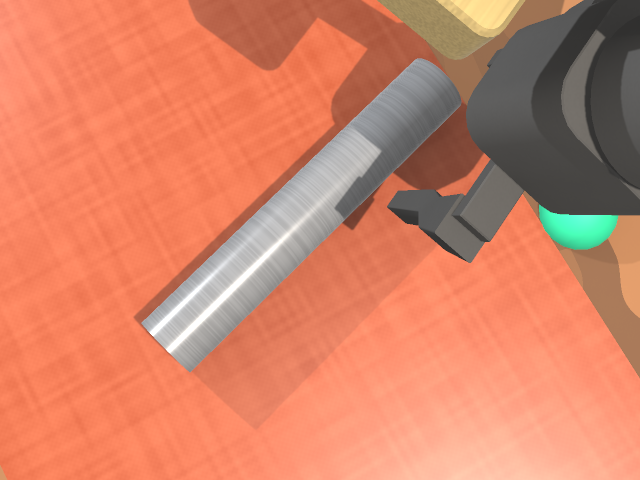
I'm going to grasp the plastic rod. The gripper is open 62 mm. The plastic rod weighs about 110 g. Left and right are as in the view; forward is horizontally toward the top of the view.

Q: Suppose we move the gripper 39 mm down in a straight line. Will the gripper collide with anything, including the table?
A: No.
